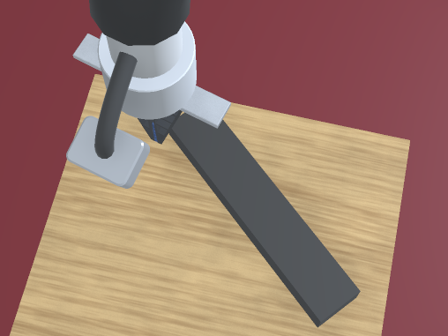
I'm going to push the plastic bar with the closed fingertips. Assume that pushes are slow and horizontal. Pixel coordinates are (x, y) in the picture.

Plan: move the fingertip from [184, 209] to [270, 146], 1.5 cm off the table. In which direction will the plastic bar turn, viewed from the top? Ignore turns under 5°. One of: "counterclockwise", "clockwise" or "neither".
clockwise
